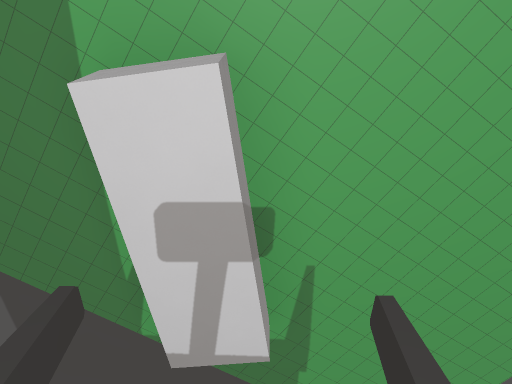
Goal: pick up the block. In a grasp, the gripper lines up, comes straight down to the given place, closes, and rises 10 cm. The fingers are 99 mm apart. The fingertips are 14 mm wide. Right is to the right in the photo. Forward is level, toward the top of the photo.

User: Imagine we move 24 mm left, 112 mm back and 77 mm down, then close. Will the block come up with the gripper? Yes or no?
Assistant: No
